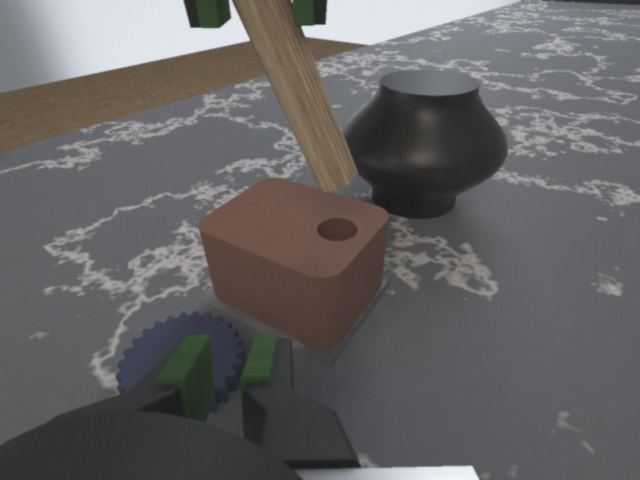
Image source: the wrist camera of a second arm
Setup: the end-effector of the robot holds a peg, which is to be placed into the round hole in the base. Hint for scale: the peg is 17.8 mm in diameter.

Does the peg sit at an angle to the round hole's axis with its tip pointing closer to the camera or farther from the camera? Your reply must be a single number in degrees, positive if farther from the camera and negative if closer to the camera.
1
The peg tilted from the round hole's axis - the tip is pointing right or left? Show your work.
Tip at (337, 179)
50 mm back along its center line: (287, 62)
If it were straight, that would be at (338, 50)
The difference has a component of 50.8 px left
At about 2.84 px/mm, that's 50.8 / 2.84 = 17.9 mm
Its tail end leans asin(17.9 / 50) = 21° that way, so its tip points right
Final answer: Right
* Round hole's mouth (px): (337, 229)
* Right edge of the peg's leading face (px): (357, 172)
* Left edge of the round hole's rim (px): (317, 228)
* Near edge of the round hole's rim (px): (337, 241)
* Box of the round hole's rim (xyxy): [317, 218, 357, 241]
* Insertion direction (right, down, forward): [0.02, 0.81, 0.59]
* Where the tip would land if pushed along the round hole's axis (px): (337, 229)
